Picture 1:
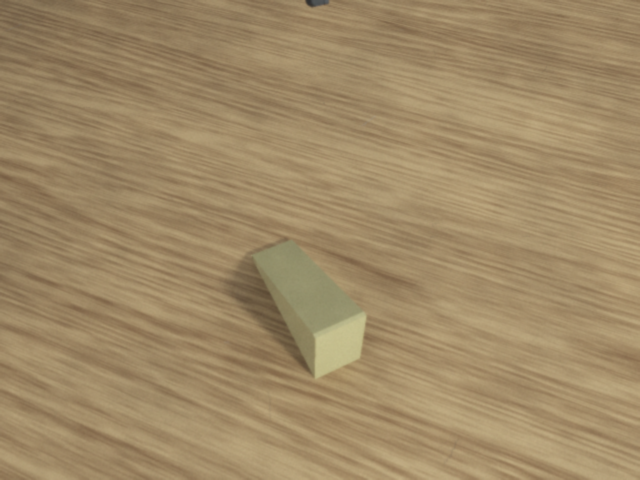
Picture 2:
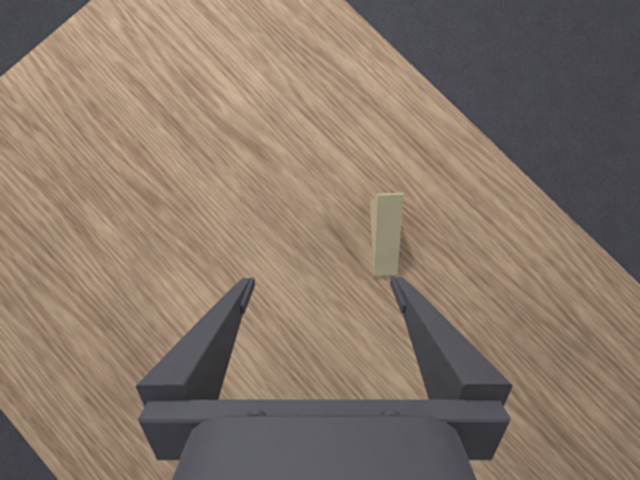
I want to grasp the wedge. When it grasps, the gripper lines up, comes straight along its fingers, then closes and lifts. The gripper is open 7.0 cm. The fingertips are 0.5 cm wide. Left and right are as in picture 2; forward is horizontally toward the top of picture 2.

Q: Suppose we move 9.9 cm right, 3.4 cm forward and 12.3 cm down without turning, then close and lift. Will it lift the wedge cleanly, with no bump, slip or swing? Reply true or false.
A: false

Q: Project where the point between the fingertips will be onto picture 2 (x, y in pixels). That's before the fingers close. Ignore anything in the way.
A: [423, 236]

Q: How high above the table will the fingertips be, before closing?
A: 0.6 cm

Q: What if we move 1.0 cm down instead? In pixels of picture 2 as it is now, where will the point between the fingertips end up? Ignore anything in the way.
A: [322, 279]

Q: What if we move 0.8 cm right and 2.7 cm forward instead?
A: [337, 228]

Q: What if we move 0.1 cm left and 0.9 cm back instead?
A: [321, 298]
